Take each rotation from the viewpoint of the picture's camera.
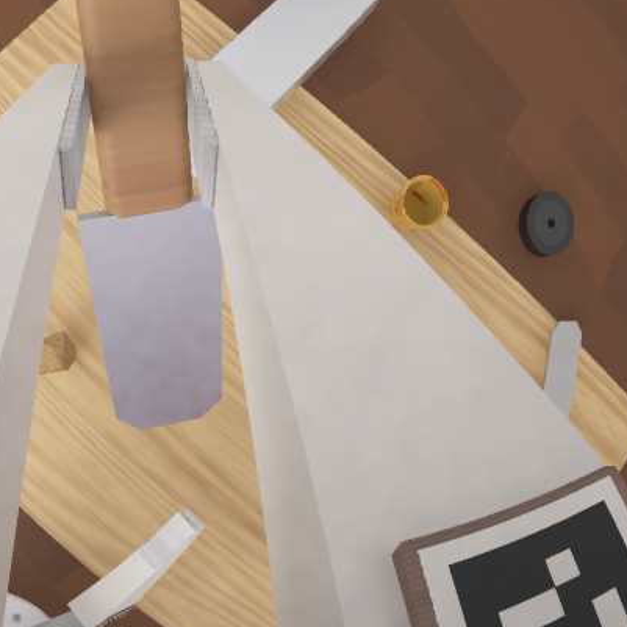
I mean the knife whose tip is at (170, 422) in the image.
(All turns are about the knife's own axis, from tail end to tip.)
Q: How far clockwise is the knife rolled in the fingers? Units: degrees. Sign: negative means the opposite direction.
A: -9
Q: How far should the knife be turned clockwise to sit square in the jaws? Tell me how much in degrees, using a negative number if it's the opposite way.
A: 9
